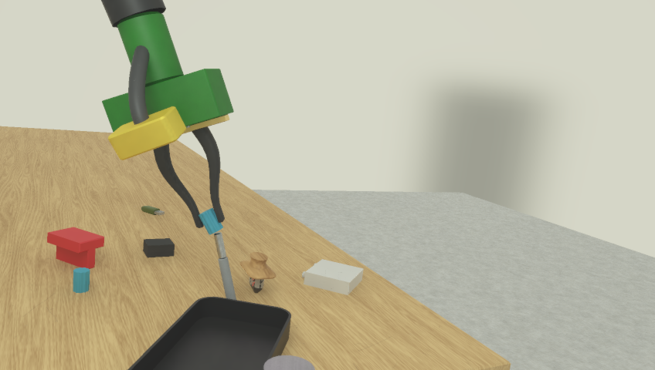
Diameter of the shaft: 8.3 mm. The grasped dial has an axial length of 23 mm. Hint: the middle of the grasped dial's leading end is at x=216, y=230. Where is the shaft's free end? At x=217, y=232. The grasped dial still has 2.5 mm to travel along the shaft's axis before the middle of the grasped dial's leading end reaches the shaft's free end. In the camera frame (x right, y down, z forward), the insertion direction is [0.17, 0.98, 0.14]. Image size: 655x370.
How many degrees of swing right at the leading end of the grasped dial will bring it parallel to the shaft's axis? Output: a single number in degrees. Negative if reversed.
-16
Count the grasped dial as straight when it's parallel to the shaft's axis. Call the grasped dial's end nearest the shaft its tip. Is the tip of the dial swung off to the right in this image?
Yes.
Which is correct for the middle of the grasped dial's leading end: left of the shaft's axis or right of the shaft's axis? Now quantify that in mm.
left, 0.8 mm
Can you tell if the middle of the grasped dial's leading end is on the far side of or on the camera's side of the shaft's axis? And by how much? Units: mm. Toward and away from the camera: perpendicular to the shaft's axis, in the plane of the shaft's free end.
Unclear from this view: somewhere between 12.0 mm to the camera's side and 11.0 mm to the far side. A closer look or another angle would help.
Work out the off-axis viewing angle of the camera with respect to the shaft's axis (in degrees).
79°
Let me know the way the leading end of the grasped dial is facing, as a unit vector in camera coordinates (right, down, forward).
[0.44, 0.88, 0.14]
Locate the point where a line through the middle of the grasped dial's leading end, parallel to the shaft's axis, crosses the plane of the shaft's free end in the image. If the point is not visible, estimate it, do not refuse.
x=216, y=233
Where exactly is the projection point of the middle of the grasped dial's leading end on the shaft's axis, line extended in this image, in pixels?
x=217, y=230
